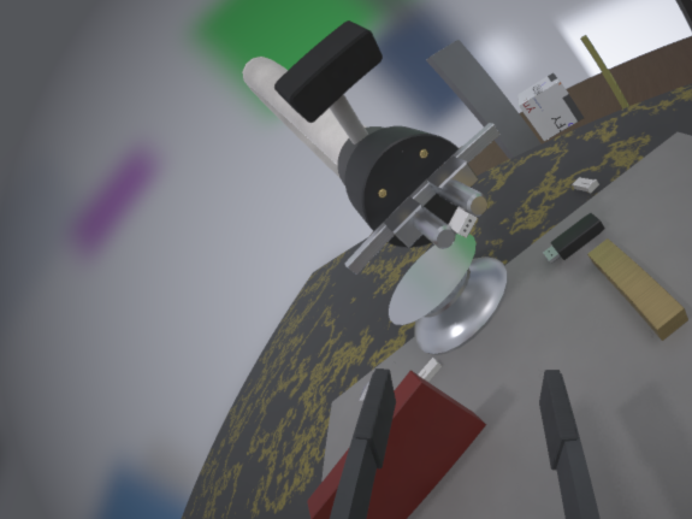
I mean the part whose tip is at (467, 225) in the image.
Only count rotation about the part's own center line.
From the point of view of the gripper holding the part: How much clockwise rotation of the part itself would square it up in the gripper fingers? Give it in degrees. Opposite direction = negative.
-18
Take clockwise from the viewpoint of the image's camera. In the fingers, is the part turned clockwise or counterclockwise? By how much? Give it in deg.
18° counterclockwise
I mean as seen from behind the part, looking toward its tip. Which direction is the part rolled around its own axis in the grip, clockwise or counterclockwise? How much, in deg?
18° clockwise
